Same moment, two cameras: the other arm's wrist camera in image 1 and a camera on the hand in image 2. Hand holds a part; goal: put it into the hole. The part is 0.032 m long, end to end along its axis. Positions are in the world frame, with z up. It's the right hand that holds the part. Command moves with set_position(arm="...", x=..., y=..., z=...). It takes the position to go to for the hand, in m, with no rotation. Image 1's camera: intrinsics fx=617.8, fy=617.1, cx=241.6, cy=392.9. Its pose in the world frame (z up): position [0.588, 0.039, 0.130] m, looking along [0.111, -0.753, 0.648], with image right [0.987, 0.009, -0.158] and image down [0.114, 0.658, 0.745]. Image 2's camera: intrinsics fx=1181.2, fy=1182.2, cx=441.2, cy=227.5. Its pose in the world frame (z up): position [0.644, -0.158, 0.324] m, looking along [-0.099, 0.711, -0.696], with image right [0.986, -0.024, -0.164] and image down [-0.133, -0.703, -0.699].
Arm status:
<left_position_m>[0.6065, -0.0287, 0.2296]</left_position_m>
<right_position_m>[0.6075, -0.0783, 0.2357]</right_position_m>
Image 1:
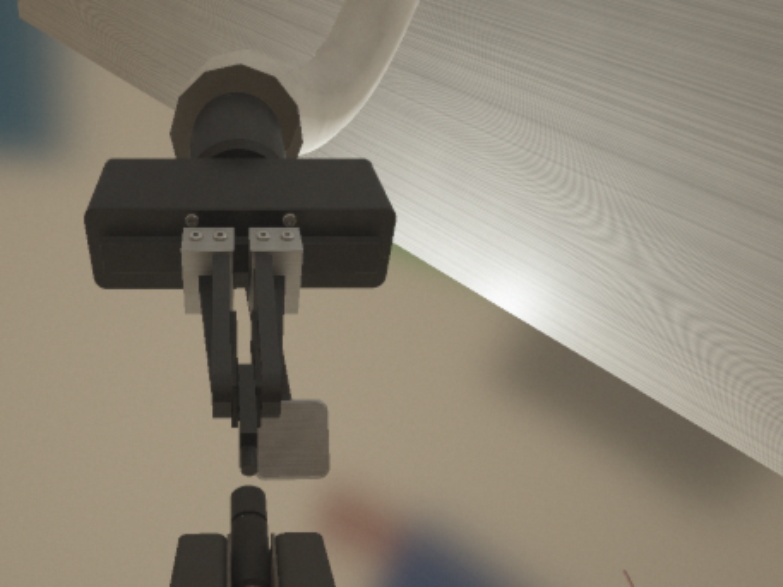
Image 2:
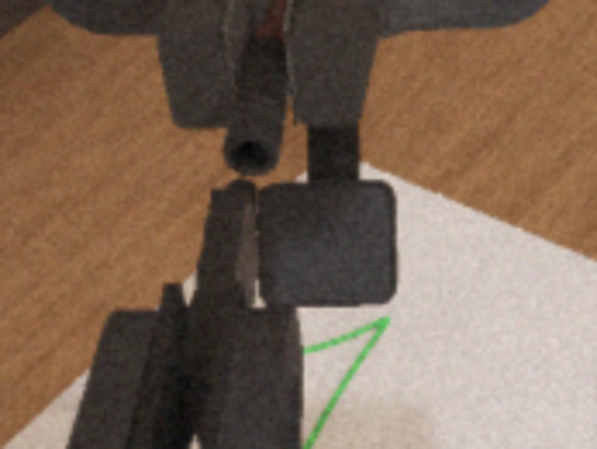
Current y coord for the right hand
-0.0783 m
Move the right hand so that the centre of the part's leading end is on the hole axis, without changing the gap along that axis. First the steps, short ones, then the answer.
Now at [0.6075, -0.0783, 0.2357]
Move by [-0.0011, -0.0002, -0.0031]
x: 0.6075 - 0.0011 = 0.6064
y: -0.0783 - 0.0002 = -0.0785
z: 0.2357 - 0.0031 = 0.2326
Answer: set_position(arm="right", x=0.6064, y=-0.0785, z=0.2326)
